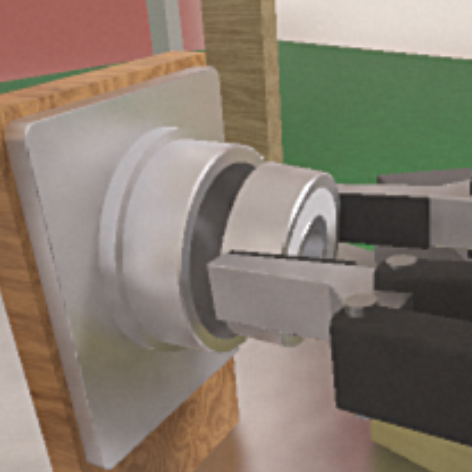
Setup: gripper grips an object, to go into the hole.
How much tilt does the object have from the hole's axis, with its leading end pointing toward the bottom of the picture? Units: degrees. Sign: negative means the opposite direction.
-3.7
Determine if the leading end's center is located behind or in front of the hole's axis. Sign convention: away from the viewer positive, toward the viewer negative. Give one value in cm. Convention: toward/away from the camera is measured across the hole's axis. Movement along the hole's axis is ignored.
0.22
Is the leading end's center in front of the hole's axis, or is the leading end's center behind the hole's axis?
behind
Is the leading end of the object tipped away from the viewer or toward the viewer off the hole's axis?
toward
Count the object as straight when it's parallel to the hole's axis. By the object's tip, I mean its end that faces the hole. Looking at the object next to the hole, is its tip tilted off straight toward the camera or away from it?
Its tip is tilted off toward the camera.
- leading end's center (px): (258, 251)
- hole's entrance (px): (237, 253)
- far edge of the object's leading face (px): (287, 255)
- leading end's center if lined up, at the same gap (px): (252, 256)
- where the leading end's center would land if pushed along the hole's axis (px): (243, 249)
